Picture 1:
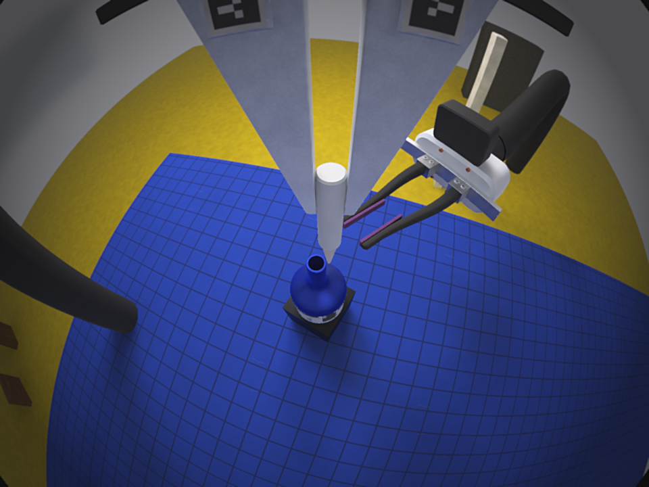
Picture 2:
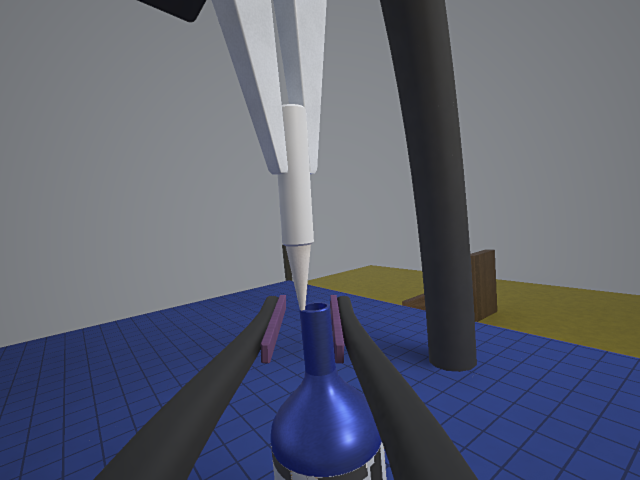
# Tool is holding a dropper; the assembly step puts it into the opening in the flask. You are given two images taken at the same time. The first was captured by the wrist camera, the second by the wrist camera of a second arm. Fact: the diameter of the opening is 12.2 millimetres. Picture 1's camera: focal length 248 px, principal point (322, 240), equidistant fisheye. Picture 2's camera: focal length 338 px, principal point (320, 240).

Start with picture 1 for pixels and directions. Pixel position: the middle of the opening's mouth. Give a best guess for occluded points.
(316, 263)
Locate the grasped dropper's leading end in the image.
(329, 262)
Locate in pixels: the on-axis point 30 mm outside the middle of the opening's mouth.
(314, 244)
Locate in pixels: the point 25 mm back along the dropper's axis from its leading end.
(329, 245)
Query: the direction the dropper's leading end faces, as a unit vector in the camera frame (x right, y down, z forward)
[0.01, 0.51, 0.86]
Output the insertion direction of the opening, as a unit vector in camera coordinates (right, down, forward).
[0.01, 0.47, 0.88]
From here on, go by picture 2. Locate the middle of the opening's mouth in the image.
(314, 306)
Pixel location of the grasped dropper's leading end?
(302, 309)
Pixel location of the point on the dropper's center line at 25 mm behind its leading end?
(299, 256)
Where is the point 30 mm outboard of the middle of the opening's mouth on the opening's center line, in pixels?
(309, 245)
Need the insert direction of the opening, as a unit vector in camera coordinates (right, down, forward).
[0.09, 0.99, 0.09]
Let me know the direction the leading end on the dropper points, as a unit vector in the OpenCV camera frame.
[0.06, 0.99, 0.12]
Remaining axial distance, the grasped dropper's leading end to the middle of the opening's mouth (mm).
2 mm
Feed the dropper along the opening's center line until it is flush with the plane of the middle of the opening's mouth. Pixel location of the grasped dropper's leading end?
(302, 312)
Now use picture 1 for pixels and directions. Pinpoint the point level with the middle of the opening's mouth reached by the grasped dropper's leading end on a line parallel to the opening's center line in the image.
(329, 262)
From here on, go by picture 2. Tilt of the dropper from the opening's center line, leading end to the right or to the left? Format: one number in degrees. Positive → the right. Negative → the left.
-2
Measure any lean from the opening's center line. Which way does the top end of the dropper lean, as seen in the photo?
Right
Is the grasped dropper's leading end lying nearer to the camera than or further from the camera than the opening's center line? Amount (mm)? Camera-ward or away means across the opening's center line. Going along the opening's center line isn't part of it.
8 mm nearer
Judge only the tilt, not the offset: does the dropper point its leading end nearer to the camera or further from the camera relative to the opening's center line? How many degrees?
1° further
